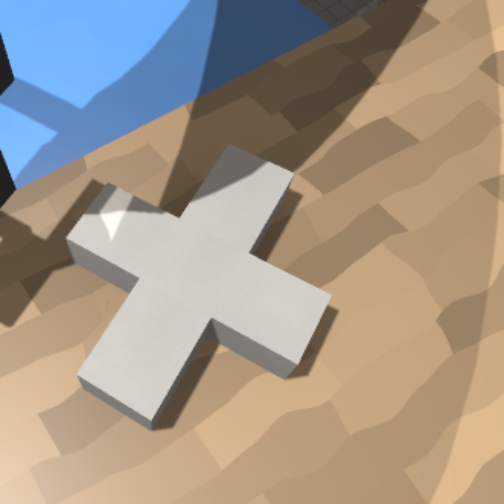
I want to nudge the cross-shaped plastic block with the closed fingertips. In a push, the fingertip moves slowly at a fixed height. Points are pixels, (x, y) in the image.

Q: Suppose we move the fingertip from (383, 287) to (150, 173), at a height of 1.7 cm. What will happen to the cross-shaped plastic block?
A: It slides, and turns counterclockwise by about 45° (seen from above).
